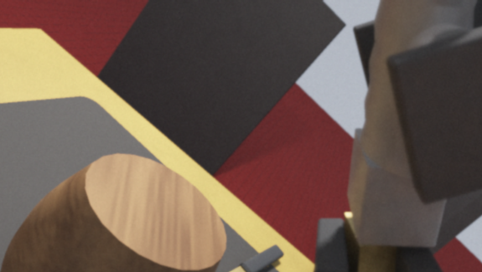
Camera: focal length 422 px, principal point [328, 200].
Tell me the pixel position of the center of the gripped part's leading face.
[387, 217]
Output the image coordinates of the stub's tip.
[370, 227]
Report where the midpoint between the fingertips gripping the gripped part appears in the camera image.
[380, 97]
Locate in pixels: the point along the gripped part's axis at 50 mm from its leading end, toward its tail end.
[422, 8]
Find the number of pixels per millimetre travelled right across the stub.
3.7
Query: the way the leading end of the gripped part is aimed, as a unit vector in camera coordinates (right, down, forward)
[-0.08, 0.89, 0.46]
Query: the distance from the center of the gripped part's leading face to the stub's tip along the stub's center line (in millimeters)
4.3 mm
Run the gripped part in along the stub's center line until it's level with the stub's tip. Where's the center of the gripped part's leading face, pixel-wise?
[385, 232]
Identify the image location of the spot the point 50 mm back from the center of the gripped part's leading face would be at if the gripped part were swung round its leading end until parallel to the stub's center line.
[407, 7]
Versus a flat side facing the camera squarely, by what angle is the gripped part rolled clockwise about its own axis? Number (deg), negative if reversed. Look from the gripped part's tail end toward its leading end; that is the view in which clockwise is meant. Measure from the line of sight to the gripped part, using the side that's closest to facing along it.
-15
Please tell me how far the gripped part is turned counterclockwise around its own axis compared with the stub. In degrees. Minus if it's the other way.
-7
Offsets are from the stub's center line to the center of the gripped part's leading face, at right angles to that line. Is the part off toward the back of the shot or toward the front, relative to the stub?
Toward the front
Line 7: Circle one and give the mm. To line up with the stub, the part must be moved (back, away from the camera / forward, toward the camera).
Back, away from the camera, 1.9 mm
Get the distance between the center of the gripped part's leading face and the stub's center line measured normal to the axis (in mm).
4.6 mm
